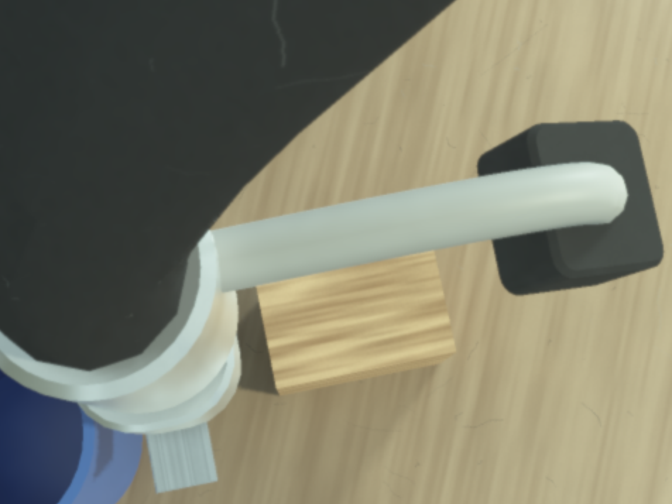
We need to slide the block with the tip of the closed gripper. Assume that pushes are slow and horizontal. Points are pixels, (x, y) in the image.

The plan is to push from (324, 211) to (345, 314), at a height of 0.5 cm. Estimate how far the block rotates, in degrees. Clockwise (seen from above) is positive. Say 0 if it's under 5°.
0
